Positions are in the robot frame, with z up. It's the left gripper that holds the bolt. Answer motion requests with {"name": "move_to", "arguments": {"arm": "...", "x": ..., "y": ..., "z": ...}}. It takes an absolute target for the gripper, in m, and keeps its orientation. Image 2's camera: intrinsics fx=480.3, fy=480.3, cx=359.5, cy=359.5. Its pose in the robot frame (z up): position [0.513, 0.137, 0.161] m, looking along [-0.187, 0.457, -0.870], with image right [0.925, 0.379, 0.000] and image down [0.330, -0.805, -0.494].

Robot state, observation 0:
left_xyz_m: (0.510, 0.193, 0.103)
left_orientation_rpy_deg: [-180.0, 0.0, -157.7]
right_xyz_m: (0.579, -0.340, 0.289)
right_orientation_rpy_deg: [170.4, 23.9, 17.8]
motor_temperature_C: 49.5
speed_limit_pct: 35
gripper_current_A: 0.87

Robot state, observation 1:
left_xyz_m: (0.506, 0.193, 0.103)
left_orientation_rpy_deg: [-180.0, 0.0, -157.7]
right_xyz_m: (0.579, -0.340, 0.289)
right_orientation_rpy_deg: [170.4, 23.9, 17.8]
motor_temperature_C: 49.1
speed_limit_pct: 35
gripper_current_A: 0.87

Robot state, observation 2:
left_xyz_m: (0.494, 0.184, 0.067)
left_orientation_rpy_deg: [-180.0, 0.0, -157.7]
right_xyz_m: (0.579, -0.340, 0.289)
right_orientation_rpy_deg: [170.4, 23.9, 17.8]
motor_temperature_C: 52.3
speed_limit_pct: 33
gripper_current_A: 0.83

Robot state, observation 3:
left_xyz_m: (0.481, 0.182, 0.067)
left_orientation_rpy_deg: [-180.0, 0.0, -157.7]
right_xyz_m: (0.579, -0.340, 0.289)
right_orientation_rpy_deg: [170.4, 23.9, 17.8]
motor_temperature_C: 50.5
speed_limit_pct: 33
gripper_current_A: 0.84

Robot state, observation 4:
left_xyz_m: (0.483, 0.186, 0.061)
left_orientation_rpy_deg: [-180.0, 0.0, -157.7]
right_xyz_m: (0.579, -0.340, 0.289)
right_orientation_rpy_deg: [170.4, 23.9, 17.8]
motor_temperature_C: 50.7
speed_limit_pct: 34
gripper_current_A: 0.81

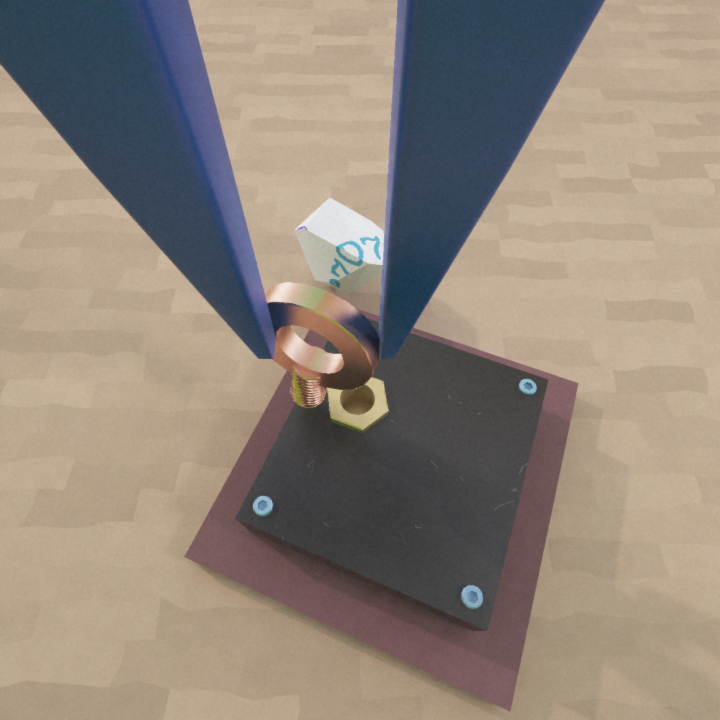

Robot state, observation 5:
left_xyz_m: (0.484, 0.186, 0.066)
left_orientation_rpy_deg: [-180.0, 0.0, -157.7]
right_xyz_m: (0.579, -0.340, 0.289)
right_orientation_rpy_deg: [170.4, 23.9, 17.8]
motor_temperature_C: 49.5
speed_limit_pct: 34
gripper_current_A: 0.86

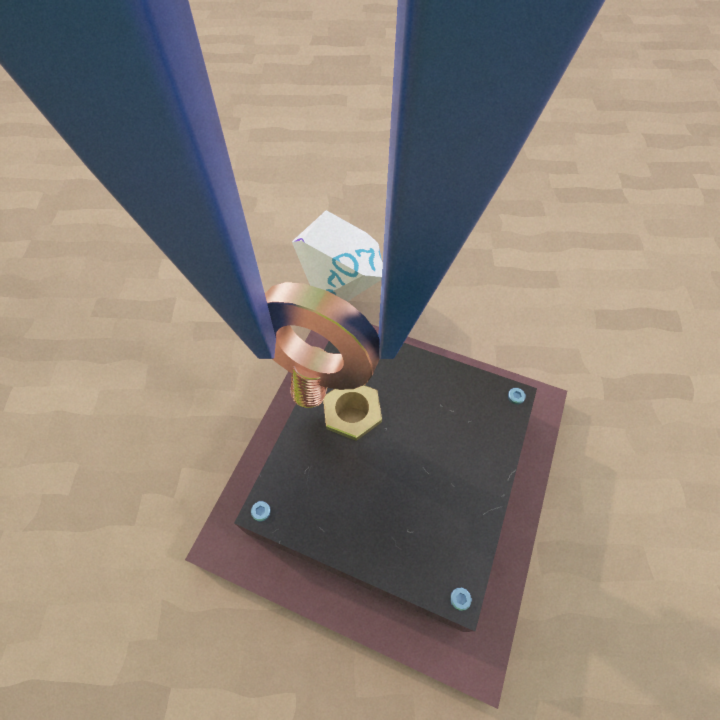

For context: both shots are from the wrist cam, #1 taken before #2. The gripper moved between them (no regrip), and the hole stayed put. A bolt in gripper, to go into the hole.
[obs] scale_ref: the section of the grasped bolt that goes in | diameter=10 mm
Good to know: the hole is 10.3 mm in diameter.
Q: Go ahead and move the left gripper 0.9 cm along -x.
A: {"name": "move_to", "arguments": {"arm": "left", "x": 0.475, "y": 0.186, "z": 0.066}}
